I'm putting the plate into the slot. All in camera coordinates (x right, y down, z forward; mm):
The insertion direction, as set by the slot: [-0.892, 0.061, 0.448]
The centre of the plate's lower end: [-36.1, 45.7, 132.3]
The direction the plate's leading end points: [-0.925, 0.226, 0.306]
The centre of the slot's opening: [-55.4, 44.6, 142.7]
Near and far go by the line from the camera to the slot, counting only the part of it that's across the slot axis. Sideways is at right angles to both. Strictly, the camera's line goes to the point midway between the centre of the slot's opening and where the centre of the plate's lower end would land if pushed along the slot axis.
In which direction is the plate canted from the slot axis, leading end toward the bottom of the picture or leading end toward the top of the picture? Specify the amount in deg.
12° down
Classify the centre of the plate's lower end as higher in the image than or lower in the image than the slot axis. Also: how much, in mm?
2.5 mm lower
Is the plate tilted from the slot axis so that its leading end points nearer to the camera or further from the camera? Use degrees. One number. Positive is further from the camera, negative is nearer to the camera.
-4
